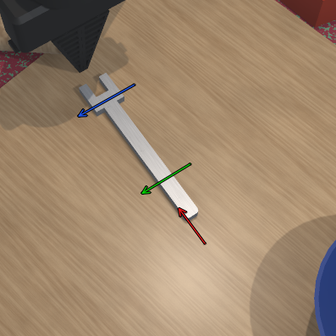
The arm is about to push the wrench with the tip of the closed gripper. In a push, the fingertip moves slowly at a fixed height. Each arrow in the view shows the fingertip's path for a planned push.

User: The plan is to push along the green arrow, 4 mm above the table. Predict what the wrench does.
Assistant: It slides, and turns clockwise by about 20° (seen from above).
